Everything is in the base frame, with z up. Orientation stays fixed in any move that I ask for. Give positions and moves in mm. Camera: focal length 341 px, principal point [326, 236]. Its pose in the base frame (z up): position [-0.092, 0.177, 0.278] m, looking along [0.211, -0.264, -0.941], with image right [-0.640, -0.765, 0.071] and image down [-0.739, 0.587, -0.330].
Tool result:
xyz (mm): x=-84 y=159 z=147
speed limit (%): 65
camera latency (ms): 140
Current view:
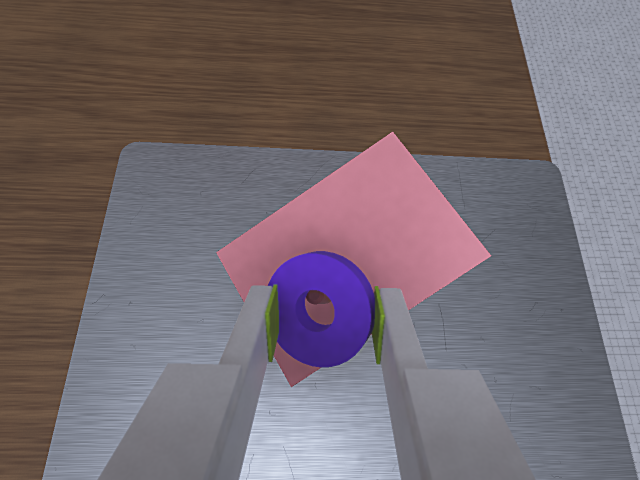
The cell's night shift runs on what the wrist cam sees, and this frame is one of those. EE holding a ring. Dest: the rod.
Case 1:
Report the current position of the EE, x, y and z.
x=-84 y=159 z=147
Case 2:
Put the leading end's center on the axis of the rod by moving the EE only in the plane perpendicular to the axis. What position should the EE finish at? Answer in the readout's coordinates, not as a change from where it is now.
x=-78 y=160 z=146
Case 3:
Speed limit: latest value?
65%
